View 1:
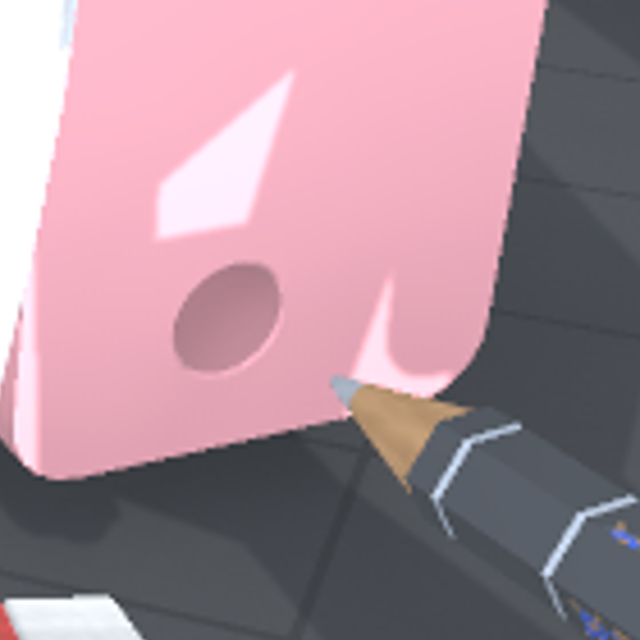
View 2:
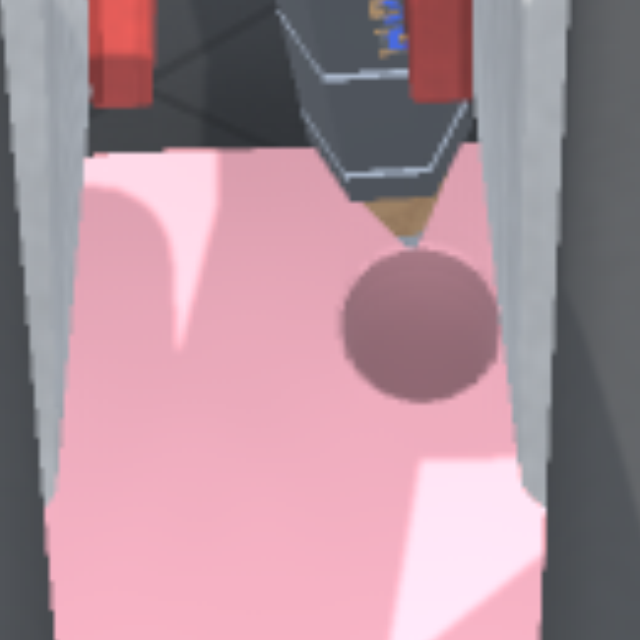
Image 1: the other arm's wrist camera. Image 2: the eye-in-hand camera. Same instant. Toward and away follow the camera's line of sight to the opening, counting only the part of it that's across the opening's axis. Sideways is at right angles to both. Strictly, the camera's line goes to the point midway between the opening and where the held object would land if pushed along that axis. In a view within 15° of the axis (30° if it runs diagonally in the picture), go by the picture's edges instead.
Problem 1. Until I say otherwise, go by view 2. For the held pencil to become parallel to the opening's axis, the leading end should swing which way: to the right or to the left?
Left
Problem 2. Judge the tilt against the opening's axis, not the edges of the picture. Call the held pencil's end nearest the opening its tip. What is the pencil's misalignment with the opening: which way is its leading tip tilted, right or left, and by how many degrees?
Right, 5 degrees
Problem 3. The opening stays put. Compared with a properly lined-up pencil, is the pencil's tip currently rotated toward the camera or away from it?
The tip is rotated 2° away from the camera.
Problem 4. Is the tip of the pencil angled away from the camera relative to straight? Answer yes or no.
yes
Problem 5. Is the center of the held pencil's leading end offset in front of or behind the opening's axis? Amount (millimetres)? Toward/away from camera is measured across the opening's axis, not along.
In front, 1.5 mm
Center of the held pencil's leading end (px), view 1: (334, 381)
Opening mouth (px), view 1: (229, 320)
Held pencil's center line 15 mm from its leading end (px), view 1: (489, 484)
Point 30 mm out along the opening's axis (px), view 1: (491, 541)
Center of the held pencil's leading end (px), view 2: (411, 241)
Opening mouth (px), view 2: (420, 320)
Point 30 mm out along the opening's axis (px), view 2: (421, 34)
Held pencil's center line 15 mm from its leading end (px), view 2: (384, 101)
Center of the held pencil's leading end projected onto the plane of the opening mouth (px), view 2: (411, 346)
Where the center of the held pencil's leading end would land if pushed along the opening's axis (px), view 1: (239, 301)
